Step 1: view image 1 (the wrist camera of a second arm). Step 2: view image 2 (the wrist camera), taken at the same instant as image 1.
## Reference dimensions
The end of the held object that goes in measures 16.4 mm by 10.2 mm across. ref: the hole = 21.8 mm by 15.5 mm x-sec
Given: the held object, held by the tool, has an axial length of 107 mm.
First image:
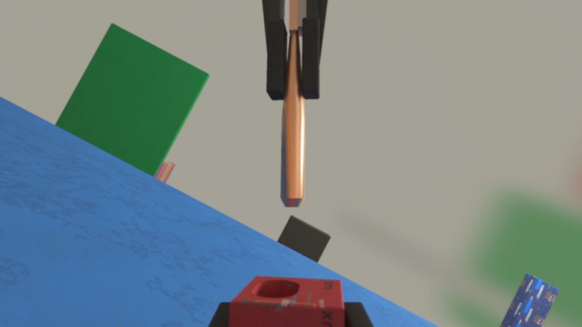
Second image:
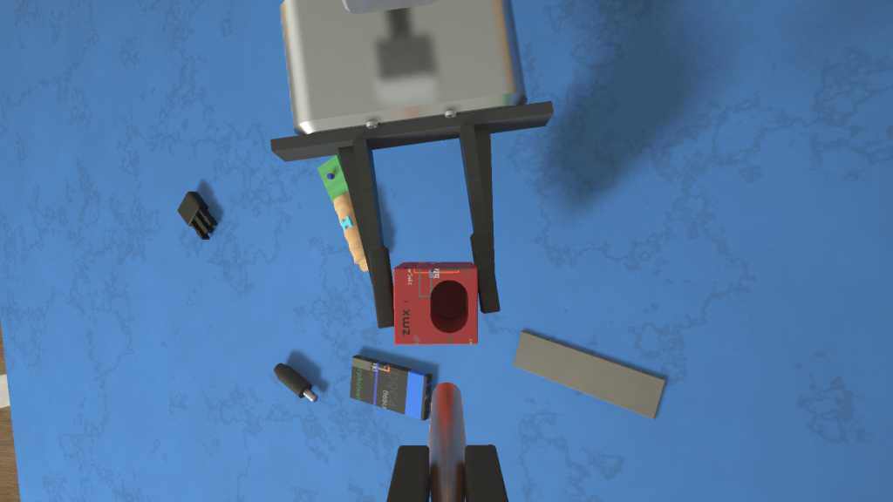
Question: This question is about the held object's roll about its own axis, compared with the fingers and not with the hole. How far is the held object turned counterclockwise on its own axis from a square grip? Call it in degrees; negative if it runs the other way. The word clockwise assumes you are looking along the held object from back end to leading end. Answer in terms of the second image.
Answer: 0
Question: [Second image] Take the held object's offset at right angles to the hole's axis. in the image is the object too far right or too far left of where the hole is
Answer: too far left
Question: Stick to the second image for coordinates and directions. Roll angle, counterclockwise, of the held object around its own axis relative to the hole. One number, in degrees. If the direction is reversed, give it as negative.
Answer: 0
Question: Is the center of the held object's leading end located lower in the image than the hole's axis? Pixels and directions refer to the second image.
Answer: Yes
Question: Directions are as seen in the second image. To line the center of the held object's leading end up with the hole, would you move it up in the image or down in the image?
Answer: Up
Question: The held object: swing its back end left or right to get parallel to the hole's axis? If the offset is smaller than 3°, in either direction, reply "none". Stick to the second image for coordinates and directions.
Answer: none
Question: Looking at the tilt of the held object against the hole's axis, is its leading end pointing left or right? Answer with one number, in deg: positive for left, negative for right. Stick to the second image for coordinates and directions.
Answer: 0
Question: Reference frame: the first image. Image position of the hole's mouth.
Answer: (276, 288)
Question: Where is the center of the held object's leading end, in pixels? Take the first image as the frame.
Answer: (292, 207)
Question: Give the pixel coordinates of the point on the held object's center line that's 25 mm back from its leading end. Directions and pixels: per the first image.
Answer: (293, 152)
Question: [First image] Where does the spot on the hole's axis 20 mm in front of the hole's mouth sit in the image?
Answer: (277, 229)
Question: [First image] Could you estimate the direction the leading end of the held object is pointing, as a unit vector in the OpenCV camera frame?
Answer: [-0.01, 0.99, -0.12]
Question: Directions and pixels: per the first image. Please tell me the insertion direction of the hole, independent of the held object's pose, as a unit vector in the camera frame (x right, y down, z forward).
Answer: [-0.01, 0.99, -0.11]
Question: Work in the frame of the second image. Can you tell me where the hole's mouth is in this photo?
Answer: (449, 306)
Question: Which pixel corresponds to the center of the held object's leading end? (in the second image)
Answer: (446, 401)
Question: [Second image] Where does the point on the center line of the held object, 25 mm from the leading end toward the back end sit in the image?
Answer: (447, 431)
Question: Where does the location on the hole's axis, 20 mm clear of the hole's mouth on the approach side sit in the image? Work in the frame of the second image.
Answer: (449, 315)
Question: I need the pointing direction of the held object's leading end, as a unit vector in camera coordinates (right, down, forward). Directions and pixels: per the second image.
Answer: [0.00, -0.04, 1.00]
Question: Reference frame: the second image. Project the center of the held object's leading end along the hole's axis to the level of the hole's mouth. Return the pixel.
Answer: (446, 378)
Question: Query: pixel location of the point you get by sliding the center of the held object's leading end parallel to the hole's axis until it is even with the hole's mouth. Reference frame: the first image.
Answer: (291, 269)
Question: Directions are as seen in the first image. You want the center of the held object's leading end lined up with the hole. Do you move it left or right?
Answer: Left
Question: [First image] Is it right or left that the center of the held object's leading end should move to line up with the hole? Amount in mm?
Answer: 5.6 mm left
